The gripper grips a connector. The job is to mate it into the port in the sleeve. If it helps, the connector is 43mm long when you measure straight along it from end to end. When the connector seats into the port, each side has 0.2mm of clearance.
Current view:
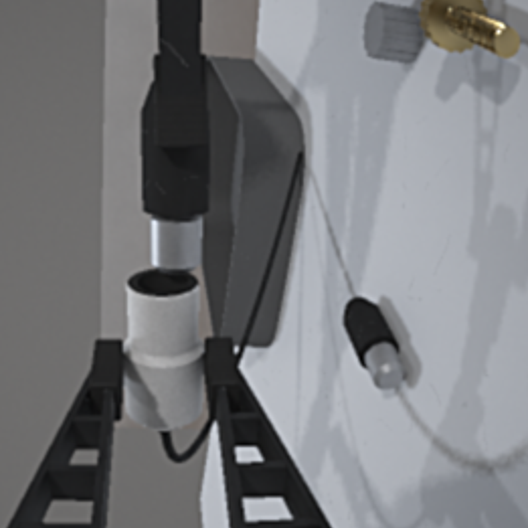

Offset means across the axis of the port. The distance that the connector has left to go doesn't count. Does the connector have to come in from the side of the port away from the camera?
Yes
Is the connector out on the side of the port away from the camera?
Yes
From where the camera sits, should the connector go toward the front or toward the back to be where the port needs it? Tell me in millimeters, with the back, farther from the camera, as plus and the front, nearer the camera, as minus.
-2.8 mm
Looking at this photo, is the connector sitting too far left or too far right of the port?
It's sitting too far right.
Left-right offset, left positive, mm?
-3.1 mm
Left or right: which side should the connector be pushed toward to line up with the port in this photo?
left
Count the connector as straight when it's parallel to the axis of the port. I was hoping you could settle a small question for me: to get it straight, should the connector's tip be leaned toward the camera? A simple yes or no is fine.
No
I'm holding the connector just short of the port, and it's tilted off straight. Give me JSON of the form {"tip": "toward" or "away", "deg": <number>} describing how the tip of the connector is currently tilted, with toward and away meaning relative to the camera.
{"tip": "toward", "deg": 5.2}
